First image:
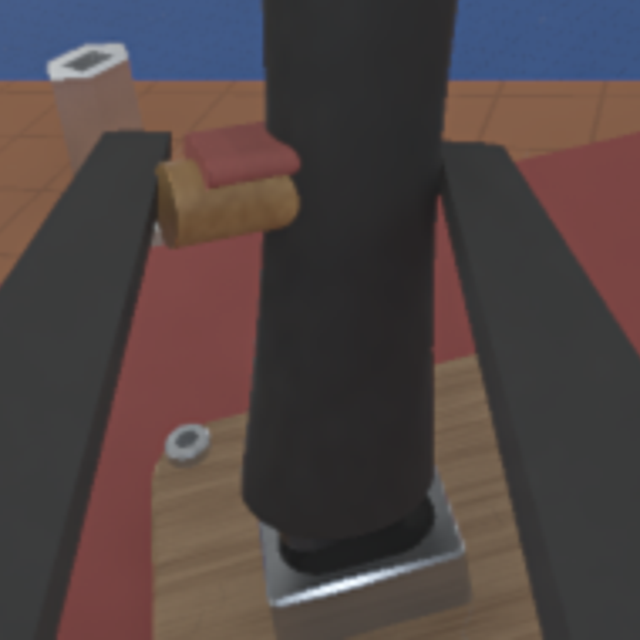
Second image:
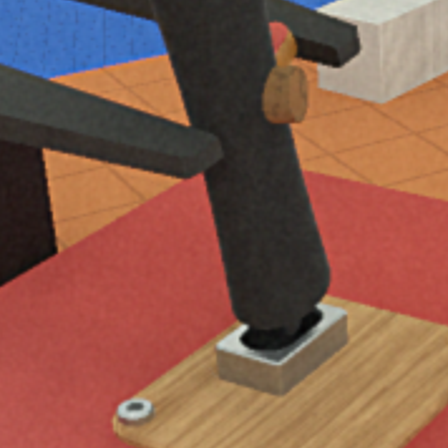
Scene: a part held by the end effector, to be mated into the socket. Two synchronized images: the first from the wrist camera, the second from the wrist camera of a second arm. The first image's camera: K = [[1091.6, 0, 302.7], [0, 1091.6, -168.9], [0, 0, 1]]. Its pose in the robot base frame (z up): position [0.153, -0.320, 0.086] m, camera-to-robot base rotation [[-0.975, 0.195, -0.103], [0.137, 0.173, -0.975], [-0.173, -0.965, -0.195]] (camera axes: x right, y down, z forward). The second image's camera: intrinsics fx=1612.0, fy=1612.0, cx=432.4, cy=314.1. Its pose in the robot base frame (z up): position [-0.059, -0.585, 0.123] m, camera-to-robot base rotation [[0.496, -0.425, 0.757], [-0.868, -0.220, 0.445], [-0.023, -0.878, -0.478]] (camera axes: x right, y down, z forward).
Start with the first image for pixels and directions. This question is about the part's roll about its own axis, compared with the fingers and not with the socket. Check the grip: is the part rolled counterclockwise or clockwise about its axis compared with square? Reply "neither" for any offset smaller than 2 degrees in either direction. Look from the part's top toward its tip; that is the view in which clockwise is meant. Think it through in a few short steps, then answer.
Across its tip, its midline runs from [279, 535] to [391, 499]
Square in the fingers, that would run from [275, 515] to [398, 518]
So it's rolled about 24° counterclockwise
Answer: counterclockwise

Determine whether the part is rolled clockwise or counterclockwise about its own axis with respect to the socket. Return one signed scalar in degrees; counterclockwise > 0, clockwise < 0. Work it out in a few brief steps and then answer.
Across its tip, its midline runs from [279, 535] to [391, 499]
Matched to the socket, that would run from [275, 522] to [397, 512]
So it's rolled about 16° counterclockwise
Answer: 16

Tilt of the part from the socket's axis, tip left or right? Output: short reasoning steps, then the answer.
Tip at [336, 517]
50 mm back along its center line: [355, 118]
If it were straight, that would be at [259, 127]
The difference has a component of 95.7 px right
At about 9.23 px/mm, that's 95.7 / 9.23 = 10.4 mm
Its top leans asin(10.4 / 50) = 12° that way, so its tip points left
Answer: left

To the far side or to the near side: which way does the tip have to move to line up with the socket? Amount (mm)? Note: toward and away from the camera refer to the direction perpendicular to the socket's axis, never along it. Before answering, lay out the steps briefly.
The first image: tip at [336, 517], socket at [356, 526]
The second image: tip at [287, 312], socket at [282, 327]
Let g be the gap along the axis, d the offset away from the first image's camera, and s the offset to the right in the first image
s ≈ -2.0 mm
In the first image it looks 1.4 mm out along the axis: 0.72 g + 0.69 d + 0.01 s = 1.4
In the second image it looks 2.5 mm out along the axis: 0.88 g - 0.29 d - 0.38 s = 2.5
Solving: g = 2.0 mm, d = 0.0 mm
Answer: 0.0 mm

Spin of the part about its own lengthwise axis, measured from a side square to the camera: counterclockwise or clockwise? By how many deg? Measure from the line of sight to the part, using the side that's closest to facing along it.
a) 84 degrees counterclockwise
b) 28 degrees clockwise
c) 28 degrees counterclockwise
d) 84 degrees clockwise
c
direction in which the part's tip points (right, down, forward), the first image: [-0.04, 0.98, 0.18]
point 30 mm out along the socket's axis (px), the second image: [270, 176]
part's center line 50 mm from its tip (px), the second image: [228, 76]
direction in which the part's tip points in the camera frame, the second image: [0.14, 0.77, 0.62]
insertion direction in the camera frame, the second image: [0.02, 0.88, 0.48]
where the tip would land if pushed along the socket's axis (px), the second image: [288, 322]
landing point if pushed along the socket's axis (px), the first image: [339, 531]

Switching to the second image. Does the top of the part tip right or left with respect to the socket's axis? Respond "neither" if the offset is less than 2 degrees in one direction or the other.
left

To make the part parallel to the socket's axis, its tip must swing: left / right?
left
